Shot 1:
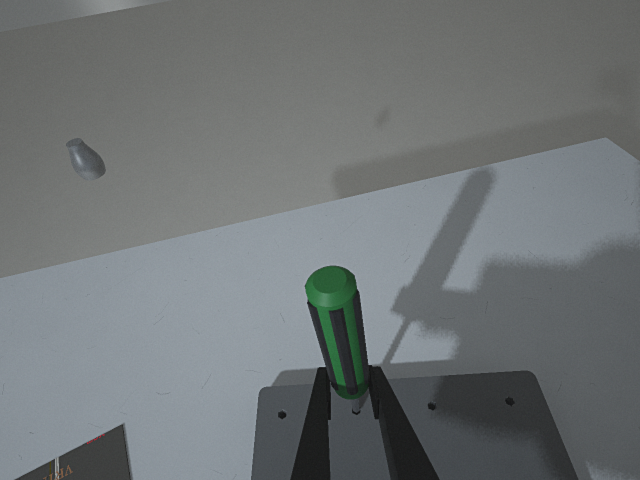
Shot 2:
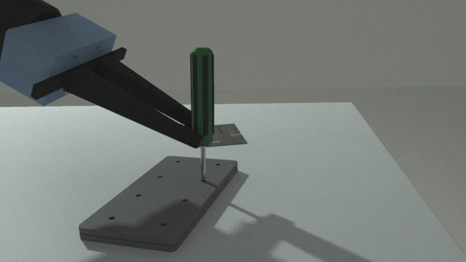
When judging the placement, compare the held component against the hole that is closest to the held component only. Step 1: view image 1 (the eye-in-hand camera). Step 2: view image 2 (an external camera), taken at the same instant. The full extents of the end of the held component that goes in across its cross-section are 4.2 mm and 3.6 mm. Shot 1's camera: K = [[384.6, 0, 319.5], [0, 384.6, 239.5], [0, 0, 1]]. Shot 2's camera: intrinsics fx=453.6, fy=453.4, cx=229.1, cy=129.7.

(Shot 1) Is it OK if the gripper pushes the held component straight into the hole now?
No. Tilt the held component's top 2° to the right, pivoting on its tip. Then slide it straight in.

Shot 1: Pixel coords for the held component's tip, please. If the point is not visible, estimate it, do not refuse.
(356, 408)

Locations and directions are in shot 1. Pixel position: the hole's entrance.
(356, 410)

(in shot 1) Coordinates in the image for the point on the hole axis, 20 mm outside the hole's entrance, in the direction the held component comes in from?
(354, 395)

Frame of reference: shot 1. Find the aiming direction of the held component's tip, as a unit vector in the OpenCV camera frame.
[0.15, 0.69, 0.71]

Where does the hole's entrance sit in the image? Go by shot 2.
(203, 180)

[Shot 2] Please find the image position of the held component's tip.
(203, 179)

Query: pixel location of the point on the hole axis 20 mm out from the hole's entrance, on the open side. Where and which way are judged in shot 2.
(202, 158)

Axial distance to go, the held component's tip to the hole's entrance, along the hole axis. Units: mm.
1.4 mm

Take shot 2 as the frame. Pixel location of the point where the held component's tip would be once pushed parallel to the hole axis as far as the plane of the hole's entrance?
(203, 180)

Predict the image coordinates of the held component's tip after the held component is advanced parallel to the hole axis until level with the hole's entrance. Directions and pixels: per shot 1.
(356, 409)
